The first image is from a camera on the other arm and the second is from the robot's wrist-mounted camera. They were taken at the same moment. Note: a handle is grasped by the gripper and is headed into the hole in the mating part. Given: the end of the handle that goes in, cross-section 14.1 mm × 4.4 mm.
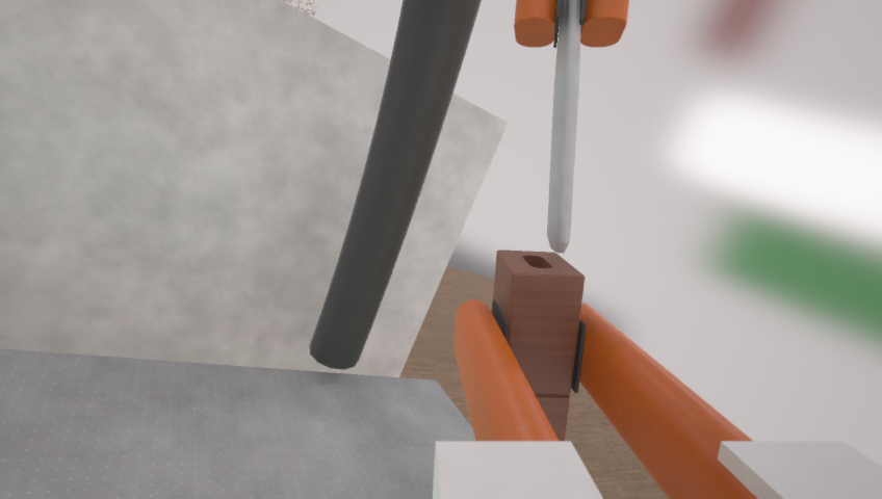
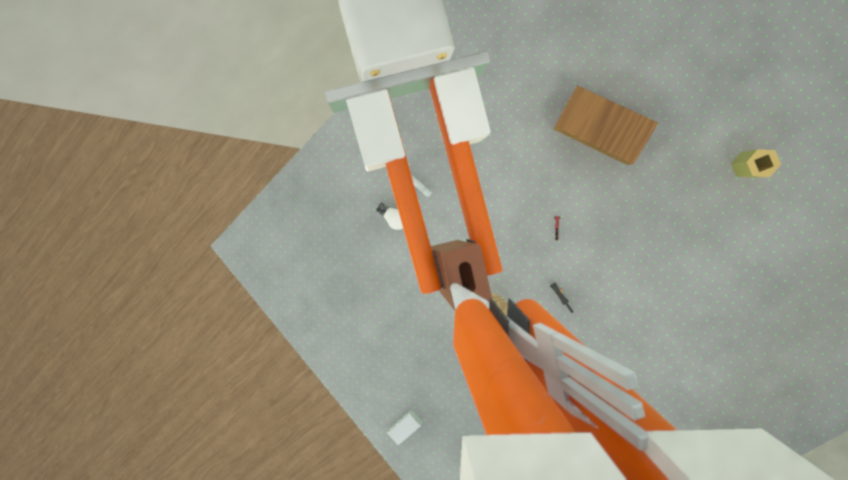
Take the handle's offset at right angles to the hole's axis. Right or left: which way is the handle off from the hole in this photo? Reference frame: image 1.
It's off to the right.
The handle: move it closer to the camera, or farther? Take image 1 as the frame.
Closer
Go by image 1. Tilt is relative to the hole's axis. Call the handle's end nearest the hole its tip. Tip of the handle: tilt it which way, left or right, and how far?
3° to the left
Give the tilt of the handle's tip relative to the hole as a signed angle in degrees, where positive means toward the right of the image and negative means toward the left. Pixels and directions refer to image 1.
+3°
